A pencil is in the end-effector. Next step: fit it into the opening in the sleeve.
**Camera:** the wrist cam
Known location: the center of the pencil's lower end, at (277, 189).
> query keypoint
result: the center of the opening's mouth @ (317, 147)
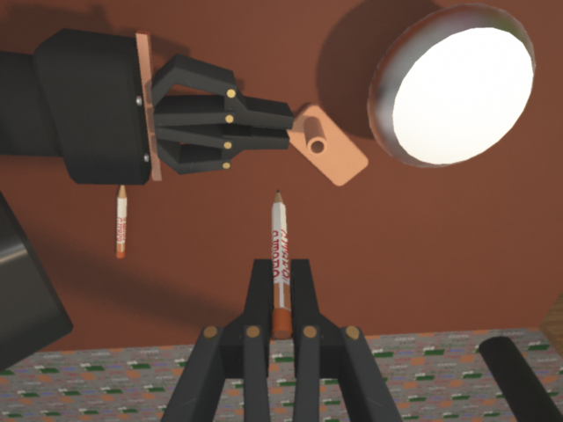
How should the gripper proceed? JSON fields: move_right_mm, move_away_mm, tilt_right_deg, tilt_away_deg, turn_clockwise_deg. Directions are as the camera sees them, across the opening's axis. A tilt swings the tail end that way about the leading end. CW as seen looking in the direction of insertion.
{"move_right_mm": 30.5, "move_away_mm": -15.2, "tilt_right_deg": -1, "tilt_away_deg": -5, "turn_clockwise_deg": 0}
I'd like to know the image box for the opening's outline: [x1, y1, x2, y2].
[310, 140, 324, 153]
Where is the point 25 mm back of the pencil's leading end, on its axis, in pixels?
(278, 213)
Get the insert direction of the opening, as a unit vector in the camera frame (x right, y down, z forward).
[0.00, -0.57, 0.82]
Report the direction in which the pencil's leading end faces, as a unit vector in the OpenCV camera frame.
[-0.03, -0.63, 0.78]
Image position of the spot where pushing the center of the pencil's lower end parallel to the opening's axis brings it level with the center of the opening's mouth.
(278, 170)
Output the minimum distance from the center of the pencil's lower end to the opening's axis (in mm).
34.1 mm
